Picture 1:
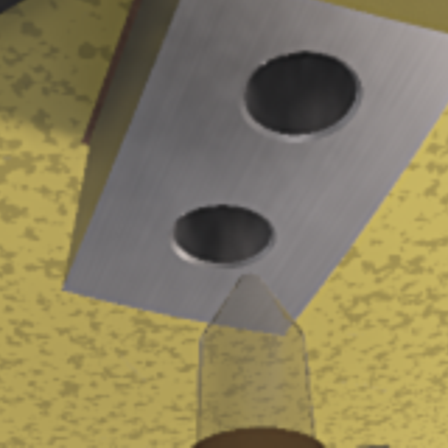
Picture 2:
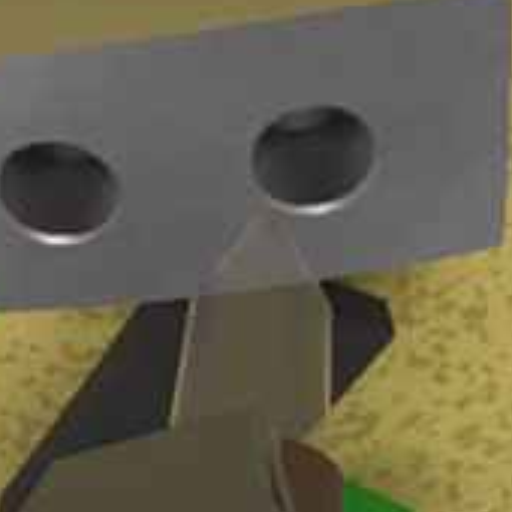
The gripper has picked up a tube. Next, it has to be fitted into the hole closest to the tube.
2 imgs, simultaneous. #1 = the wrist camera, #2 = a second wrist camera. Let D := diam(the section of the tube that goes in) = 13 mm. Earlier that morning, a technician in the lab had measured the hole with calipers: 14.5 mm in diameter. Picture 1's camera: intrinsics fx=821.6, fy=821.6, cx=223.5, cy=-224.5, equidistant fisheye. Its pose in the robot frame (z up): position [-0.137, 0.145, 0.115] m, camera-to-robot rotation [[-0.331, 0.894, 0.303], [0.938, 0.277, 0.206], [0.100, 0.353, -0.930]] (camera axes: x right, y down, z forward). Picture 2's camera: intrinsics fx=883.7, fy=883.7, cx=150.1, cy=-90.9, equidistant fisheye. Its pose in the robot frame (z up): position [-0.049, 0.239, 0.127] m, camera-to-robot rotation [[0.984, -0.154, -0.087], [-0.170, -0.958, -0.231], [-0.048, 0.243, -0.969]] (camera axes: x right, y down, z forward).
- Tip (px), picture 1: (250, 281)
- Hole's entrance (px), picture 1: (222, 238)
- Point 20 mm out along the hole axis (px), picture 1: (221, 349)
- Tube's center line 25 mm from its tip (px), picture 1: (255, 429)
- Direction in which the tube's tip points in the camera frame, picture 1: [0.00, -0.18, 0.98]
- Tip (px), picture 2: (267, 227)
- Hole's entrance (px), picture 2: (314, 162)
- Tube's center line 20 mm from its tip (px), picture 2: (253, 384)
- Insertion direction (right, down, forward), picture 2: [0.03, -0.34, 0.94]
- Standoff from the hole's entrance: 12.2 mm
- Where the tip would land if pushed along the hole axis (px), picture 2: (258, 158)
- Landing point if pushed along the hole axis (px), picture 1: (248, 215)

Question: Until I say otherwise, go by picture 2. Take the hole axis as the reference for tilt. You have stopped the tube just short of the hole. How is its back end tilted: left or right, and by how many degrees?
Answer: Left, 8°

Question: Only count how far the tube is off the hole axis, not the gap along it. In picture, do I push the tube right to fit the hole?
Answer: Yes

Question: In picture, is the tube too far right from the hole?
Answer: No

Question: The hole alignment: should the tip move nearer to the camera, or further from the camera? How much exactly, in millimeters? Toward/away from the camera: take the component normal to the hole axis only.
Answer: Further, 2.0 mm

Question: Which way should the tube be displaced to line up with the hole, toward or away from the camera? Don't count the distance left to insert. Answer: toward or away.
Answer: away

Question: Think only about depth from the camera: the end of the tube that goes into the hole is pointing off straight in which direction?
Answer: Toward the camera

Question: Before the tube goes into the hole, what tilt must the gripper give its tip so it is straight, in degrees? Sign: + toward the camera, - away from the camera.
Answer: -2°
